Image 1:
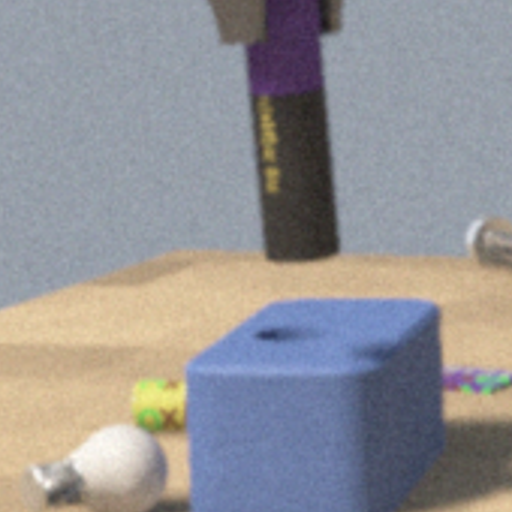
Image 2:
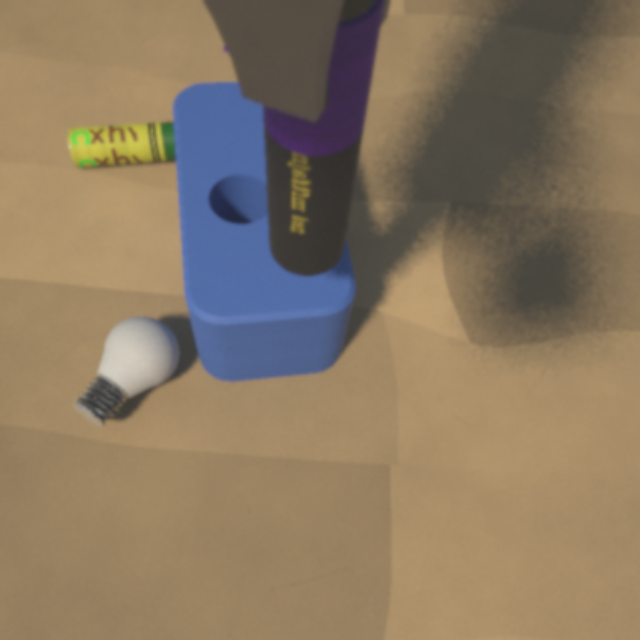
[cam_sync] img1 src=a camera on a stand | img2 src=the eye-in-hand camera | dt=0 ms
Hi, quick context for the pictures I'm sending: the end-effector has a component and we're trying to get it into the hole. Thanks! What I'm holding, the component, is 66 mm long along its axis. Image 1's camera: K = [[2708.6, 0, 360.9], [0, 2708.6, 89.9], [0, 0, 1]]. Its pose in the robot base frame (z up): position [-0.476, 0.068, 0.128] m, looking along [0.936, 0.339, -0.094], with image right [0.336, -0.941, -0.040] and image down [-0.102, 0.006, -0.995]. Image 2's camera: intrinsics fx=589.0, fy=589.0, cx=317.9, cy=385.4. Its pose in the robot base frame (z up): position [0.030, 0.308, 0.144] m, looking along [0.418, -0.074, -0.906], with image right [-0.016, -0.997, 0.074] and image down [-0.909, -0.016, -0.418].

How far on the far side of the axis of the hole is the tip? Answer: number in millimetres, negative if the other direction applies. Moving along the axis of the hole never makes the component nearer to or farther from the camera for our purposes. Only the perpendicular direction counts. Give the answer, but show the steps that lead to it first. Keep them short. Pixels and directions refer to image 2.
Image 2: tip at [306, 244], hole at [241, 198]
Image 1: tip at [303, 255], hole at [292, 333]
Let g be the gap along the axis, d the offset away from image 2's camera, and s the offset to the right in image 2
s ≈ 17.8 mm
In image 2 it looks -11.0 mm out along the axis: 0.67 g + 0.74 d - 0.05 s = -11.0
In image 1 it looks 18.5 mm out along the axis: 0.98 g + 0.17 d - 0.06 s = 18.5
Solving: g = 26.5 mm, d = -37.7 mm
Answer: -37.7
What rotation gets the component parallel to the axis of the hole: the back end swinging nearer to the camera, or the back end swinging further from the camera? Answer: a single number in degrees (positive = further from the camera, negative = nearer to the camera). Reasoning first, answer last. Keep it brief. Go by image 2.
Tip at [306, 244]
30 mm back along its center line: [311, 157]
If it were straight, that would be at [315, 147]
The difference has a component of 9.2 px nearer to the camera
At about 3.8 px/mm, that's 9.2 / 3.8 = 2.4 mm
Its back end leans asin(2.4 / 30) = 5° that way, so its tip points further from the camera
Answer: 5
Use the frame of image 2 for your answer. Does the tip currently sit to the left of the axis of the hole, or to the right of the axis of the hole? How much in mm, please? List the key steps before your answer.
Tip at [306, 244], hole at [241, 198]
Gap along the axis ≈ 26.5 mm
Pushed straight in, it lands at [301, 303]
Its miss has a component of 60.3 px to the right
Scale that way ≈ 3.39 px/mm
Offset = 60.3 / 3.39 = 17.8 mm
Answer: Right, 17.8 mm
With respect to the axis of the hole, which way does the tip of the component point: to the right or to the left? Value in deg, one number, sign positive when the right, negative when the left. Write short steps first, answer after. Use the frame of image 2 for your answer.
Tip at [306, 244]
30 mm back along its center line: [311, 157]
If it were straight, that would be at [315, 147]
The difference has a component of 3.8 px to the left
At about 5.1 px/mm, that's 3.8 / 5.1 = 0.7 mm
Its back end leans asin(0.7 / 30) = 1° that way, so its tip points to the right
Answer: 1
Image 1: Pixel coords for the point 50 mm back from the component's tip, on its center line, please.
[283, 49]
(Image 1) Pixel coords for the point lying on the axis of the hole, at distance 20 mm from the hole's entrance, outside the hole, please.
[288, 256]
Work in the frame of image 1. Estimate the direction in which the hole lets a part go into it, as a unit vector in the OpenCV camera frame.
[0.04, 0.99, 0.09]
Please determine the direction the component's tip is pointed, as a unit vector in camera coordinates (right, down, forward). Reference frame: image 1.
[0.09, 0.98, 0.16]
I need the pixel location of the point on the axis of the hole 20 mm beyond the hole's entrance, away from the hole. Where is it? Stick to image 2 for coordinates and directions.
[237, 147]
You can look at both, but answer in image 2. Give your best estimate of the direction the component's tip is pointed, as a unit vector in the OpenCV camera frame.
[-0.05, 0.34, 0.94]
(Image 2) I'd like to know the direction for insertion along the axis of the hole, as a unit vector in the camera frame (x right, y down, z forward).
[-0.07, 0.42, 0.91]
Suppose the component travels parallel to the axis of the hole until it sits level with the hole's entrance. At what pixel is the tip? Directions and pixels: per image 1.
[307, 364]
